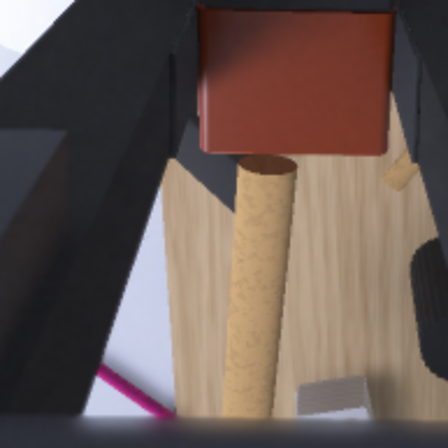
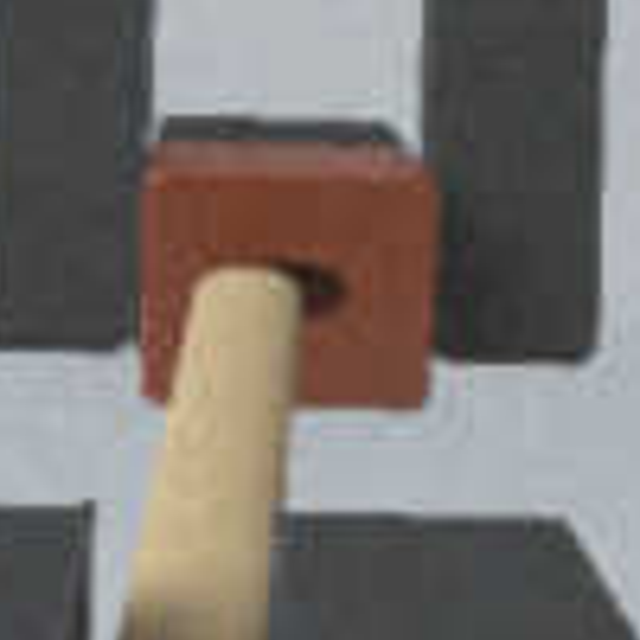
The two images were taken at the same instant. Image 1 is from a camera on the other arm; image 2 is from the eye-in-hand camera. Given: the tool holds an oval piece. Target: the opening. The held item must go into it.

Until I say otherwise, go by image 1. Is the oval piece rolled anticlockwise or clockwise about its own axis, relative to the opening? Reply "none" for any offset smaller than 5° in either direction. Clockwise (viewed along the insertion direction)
none
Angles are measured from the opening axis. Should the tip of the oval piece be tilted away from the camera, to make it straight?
Yes
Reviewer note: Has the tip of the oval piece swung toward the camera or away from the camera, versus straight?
The tip has swung 6° toward the camera.
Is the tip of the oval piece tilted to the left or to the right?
The tip is tilted to the right.
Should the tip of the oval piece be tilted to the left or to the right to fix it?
The tip should be tilted to the left.
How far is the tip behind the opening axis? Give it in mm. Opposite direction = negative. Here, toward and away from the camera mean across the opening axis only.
-1.1
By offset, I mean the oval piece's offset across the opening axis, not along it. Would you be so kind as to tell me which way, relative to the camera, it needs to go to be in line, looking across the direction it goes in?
Away from the camera
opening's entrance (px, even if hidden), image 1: [294, 111]
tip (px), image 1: [268, 164]
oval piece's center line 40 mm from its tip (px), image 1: [250, 380]
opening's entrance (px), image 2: [289, 292]
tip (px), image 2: [249, 293]
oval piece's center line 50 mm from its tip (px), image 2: [204, 584]
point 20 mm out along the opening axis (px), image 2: [301, 348]
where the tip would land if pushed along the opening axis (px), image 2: [247, 275]
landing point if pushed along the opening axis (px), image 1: [268, 116]
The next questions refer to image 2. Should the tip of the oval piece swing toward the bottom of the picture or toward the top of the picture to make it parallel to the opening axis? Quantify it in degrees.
down, 6°
